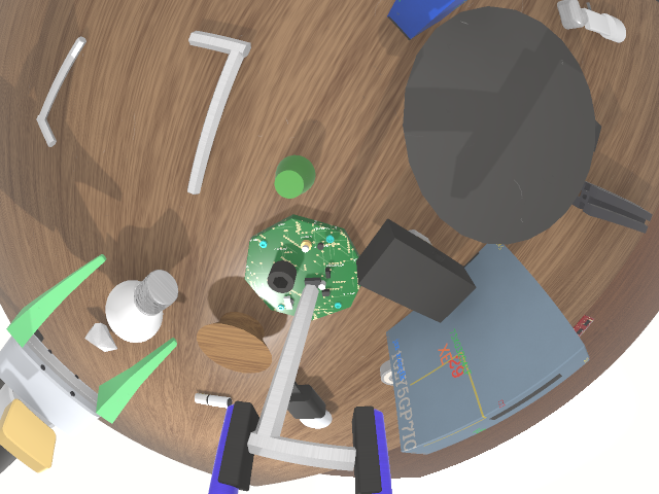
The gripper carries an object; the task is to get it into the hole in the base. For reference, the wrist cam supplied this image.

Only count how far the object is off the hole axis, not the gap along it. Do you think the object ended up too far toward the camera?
Yes

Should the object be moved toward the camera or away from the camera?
away from the camera

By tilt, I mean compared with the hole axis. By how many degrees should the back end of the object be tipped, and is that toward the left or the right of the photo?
5°, toward the right.

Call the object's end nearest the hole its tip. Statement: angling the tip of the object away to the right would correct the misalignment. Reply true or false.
false

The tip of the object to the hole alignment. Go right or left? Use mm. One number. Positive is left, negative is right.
18

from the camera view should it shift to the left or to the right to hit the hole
to the left

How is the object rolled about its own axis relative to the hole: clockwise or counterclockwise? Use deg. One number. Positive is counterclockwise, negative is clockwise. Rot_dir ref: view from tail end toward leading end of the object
-6

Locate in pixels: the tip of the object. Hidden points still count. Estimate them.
[311, 289]

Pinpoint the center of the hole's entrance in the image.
[280, 282]

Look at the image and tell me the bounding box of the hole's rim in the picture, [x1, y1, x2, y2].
[273, 276, 287, 288]

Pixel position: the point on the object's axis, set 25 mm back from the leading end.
[300, 322]

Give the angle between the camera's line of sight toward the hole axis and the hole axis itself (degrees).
40

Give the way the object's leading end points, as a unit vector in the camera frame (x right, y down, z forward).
[0.14, -0.49, 0.86]

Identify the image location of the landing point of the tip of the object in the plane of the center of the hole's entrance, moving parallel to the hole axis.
[312, 278]

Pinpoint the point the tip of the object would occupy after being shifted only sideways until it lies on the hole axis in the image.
[277, 293]

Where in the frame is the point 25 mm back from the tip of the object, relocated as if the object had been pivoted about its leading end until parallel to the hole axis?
[306, 323]

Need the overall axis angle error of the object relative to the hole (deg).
5
